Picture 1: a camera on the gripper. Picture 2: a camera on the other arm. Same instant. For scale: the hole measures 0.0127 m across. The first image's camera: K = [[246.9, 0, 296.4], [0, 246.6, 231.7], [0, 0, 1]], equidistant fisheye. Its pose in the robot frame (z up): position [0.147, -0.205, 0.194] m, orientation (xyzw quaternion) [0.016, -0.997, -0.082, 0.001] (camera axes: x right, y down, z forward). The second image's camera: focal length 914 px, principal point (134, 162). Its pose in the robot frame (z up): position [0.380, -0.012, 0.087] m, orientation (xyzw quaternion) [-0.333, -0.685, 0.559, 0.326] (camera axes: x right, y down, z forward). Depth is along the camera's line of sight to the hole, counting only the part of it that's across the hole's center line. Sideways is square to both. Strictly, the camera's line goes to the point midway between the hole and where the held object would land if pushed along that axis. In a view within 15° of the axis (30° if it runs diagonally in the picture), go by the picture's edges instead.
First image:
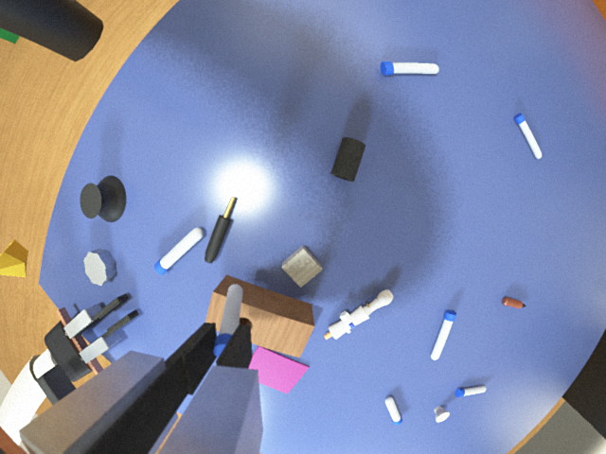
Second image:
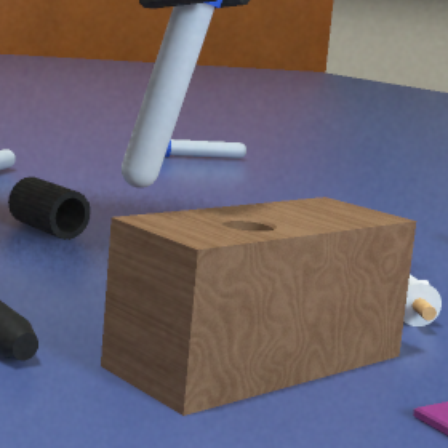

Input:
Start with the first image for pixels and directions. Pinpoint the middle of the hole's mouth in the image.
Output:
(243, 325)
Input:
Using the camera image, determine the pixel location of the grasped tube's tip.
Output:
(236, 287)
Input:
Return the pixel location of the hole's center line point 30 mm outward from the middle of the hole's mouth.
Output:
(234, 348)
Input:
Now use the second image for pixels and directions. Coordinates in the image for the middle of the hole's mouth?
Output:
(247, 224)
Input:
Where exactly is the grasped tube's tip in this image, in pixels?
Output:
(134, 186)
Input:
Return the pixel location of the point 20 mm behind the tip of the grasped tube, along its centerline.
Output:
(158, 113)
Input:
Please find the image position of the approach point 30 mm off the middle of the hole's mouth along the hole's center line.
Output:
(259, 101)
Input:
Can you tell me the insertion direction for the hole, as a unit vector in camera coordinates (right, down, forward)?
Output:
[-0.08, 0.98, 0.16]
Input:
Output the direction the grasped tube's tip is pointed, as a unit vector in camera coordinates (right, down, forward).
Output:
[-0.31, 0.93, 0.18]
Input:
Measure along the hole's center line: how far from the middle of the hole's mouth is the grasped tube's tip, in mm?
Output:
4.3 mm
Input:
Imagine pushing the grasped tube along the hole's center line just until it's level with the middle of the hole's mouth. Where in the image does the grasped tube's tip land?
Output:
(133, 202)
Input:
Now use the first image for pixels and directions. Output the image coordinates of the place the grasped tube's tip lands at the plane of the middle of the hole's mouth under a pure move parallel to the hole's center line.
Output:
(237, 285)
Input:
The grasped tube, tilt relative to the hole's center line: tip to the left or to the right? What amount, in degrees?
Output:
left, 11.1°
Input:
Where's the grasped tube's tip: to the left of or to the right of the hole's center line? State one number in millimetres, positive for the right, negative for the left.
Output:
-16.1
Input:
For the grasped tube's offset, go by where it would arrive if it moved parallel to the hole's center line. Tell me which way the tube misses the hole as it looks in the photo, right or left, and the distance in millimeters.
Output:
Left, 16.1 millimeters
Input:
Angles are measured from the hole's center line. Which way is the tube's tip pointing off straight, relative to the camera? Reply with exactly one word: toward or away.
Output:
toward
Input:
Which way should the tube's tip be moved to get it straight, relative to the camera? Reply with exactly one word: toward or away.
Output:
away
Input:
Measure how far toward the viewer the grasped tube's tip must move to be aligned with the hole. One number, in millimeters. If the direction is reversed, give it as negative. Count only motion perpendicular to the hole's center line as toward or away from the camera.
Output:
-27.8
